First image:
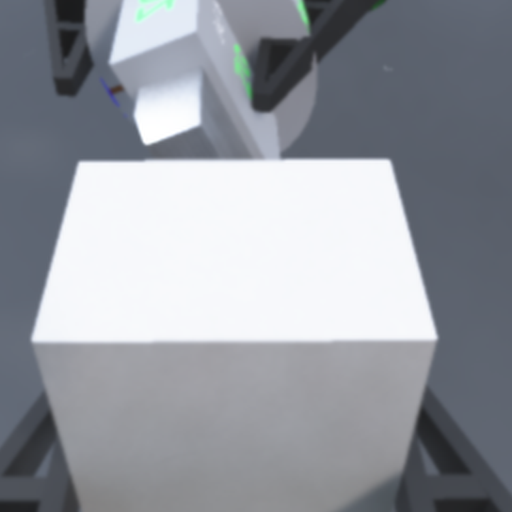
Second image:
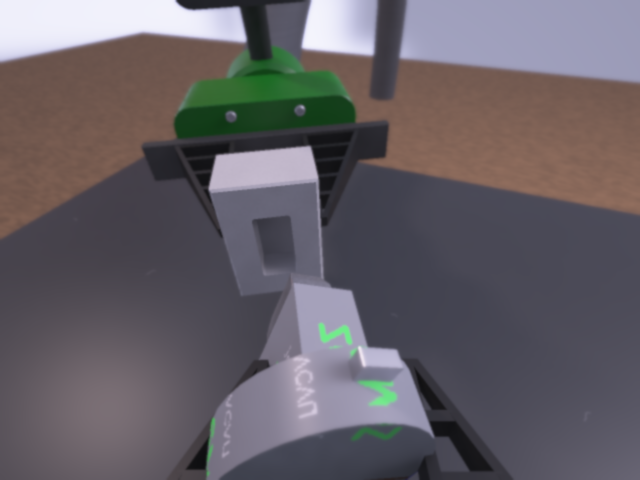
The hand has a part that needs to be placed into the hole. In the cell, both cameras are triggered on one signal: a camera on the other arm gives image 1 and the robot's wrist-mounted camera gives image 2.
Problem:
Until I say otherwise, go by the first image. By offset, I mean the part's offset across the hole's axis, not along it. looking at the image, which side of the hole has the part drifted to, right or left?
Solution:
left

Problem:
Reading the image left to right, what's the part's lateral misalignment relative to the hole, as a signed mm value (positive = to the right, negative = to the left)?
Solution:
-5.1 mm
